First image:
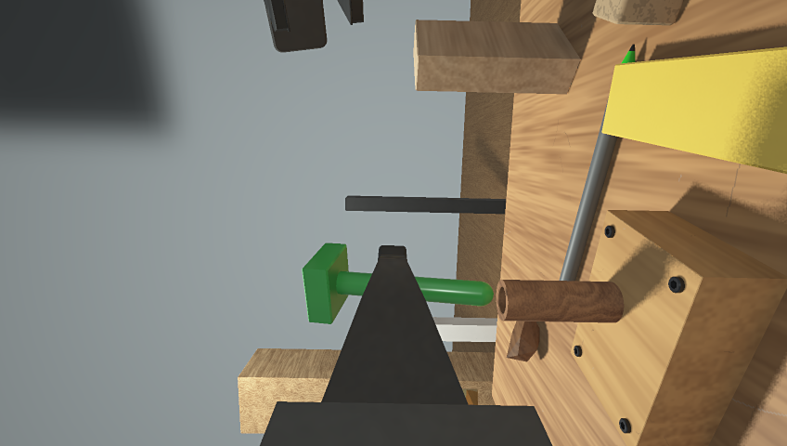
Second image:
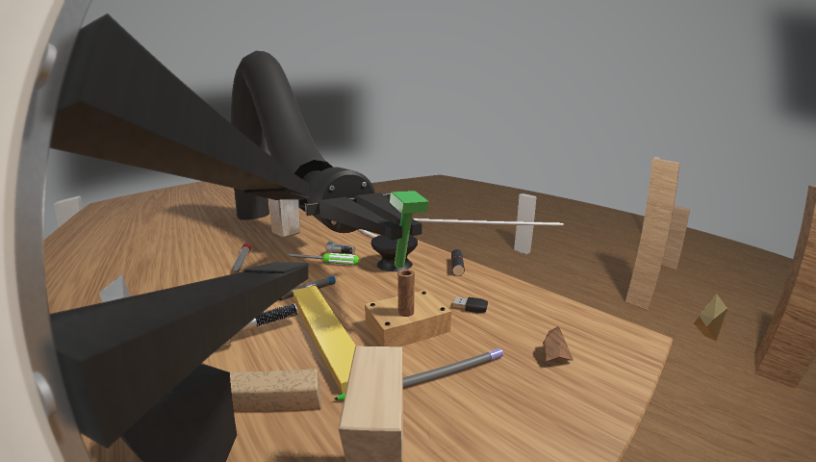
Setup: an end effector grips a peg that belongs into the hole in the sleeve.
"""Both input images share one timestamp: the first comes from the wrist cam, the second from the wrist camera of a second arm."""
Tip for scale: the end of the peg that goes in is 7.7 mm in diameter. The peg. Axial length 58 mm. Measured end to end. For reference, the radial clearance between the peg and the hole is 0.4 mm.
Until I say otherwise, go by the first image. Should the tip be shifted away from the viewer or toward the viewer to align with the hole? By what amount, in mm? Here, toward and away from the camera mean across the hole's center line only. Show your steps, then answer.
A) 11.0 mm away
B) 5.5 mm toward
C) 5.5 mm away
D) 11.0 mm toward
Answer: The first image: tip at (493,294), hole at (501,299)
The second image: tip at (398,267), hole at (406,272)
Let g be the gap along the axis, d the offset away from the first image's camera, and s the offset downward in the first image
s ≈ -1.6 mm
In the first image it looks 2.4 mm out along the axis: 0.96 g + 0.28 d = 2.4
In the second image it looks -5.5 mm across the axis (right is positive): 0.86 d + 0.5 s = -5.5
Solving: g = 4.1 mm, d = -5.5 mm
=> C
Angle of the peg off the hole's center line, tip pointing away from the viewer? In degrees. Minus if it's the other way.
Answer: -11
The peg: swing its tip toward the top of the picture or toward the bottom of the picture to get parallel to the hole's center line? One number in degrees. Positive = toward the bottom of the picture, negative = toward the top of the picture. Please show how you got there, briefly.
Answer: Tip at (493,294)
50 mm back along its center line: (339,282)
If it were straight, that would be at (331,291)
The difference has a component of 9.7 px toward the top of the picture
At about 3.16 px/mm, that's 9.7 / 3.16 = 3.1 mm
Its rear end leans asin(3.1 / 50) = 4° that way, so its tip points toward the bottom of the picture
=> -4
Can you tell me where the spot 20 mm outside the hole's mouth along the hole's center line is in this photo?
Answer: (439,298)
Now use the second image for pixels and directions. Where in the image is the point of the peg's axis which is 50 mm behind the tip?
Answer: (408,207)
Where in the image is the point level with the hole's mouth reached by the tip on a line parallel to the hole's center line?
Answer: (398,272)
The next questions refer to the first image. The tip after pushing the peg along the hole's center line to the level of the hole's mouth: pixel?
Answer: (506,294)
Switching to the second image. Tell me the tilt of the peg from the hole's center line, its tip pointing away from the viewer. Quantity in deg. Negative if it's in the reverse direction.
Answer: +9
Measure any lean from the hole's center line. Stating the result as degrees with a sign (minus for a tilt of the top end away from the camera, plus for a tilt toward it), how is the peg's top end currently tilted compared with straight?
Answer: +9°
